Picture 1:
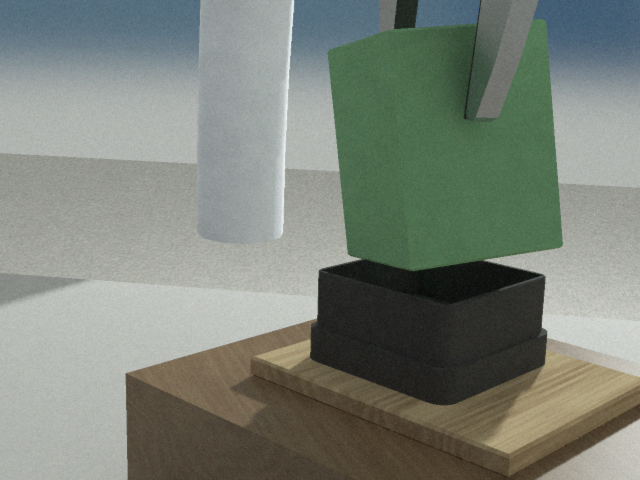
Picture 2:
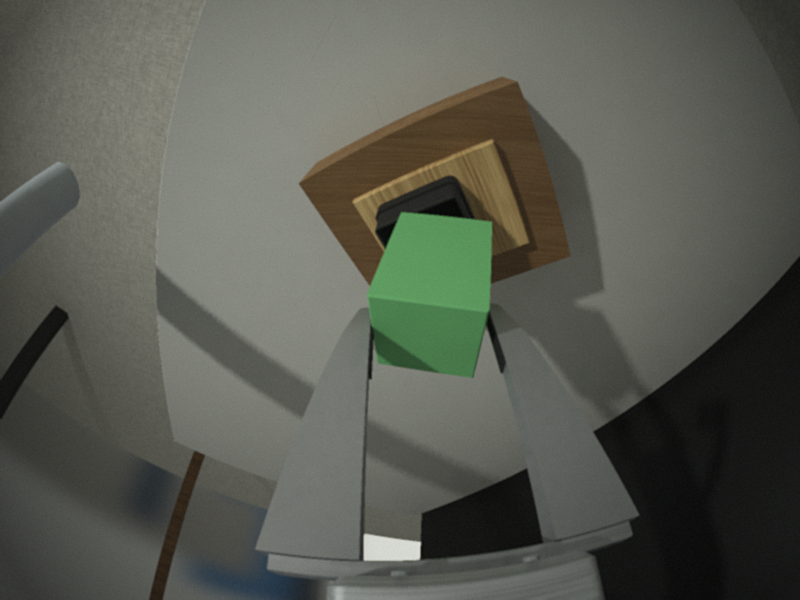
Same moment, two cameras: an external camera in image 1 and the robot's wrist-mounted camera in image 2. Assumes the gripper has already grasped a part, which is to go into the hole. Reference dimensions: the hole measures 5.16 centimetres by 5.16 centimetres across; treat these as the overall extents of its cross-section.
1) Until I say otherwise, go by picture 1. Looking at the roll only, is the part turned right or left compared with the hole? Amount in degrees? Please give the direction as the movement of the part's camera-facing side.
26° left
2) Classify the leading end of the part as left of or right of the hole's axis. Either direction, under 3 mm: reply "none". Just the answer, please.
Right
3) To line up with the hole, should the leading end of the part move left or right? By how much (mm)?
5 mm left
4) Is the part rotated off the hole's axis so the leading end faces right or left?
Right
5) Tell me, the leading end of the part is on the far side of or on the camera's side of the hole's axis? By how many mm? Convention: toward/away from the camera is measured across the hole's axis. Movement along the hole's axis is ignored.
5 mm to the camera's side
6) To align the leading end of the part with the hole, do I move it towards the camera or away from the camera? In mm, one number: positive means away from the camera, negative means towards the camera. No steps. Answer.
5
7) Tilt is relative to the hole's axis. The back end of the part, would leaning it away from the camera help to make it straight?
No
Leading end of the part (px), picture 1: [450, 252]
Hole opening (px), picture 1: [432, 272]
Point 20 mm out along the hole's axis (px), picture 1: [435, 212]
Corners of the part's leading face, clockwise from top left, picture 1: [350, 256], [481, 237], [559, 248], [412, 271]
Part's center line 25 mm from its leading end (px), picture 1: [443, 174]
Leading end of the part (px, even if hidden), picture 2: [444, 252]
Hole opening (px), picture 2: [432, 247]
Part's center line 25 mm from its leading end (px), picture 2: [438, 279]
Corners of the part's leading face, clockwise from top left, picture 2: [402, 212], [490, 222], [480, 287], [405, 277]
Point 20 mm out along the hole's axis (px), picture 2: [432, 266]
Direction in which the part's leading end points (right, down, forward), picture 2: [0.20, -0.70, 0.68]
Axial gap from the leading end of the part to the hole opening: 8 mm
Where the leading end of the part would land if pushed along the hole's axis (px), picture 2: [443, 244]
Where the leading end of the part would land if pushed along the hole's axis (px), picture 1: [448, 277]
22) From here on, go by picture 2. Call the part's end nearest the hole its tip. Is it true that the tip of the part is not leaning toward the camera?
No
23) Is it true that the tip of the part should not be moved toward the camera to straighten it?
Yes
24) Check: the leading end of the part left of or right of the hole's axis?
Right
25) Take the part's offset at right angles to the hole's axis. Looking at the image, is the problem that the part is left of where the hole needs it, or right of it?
It's right of it.
